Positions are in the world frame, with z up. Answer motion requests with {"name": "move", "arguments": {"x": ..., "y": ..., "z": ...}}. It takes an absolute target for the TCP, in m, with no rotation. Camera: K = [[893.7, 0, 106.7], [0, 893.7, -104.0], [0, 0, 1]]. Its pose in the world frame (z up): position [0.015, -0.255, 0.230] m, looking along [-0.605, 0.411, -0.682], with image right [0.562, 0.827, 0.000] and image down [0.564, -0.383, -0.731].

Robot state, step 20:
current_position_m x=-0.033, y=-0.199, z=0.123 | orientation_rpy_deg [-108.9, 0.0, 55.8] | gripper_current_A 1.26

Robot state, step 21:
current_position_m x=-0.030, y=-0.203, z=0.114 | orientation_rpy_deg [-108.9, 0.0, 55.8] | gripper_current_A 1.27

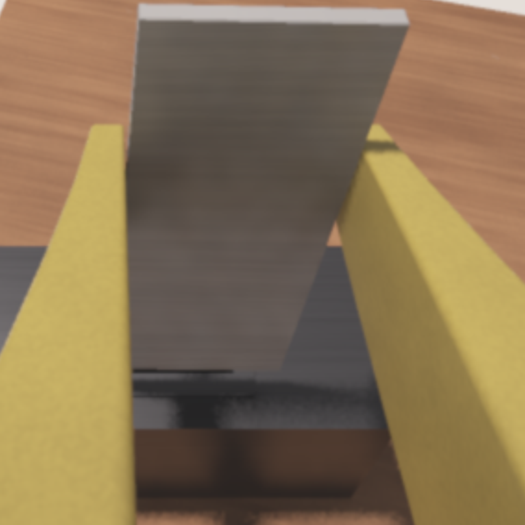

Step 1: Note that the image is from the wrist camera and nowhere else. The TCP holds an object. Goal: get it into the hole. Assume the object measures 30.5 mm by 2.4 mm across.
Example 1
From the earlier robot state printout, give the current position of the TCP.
x=-0.030, y=-0.203, z=0.114
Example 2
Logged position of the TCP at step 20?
x=-0.033, y=-0.199, z=0.123
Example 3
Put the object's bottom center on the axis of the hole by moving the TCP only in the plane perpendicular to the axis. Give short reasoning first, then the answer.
Now at x=-0.030, y=-0.203, z=0.114
Move by x=-0.007, y=-0.005, z=0.000
x: -0.030 - 0.007 = -0.037
y: -0.203 - 0.005 = -0.208
z: 0.114 + 0.000 = 0.114
So: {"name": "move", "arguments": {"x": -0.037, "y": -0.208, "z": 0.114}}
